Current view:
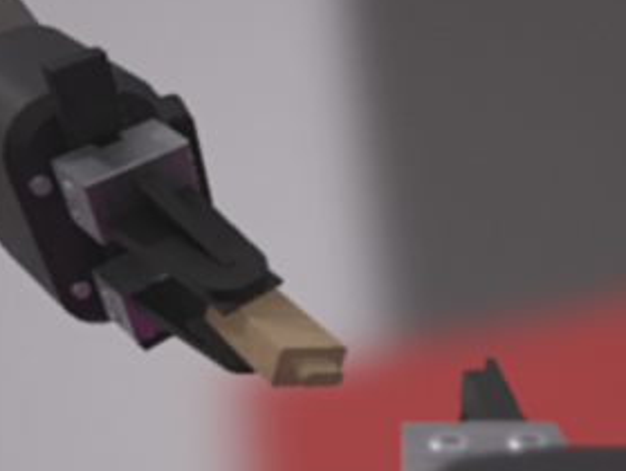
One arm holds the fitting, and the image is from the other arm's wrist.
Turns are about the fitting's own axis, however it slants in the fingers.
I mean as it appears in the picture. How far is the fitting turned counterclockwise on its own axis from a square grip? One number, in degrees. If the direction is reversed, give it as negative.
-27.8
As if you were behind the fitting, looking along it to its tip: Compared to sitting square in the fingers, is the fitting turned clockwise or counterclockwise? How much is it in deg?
27.8° counterclockwise
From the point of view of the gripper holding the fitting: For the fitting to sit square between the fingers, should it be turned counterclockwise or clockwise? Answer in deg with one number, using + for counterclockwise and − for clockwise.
-27.8
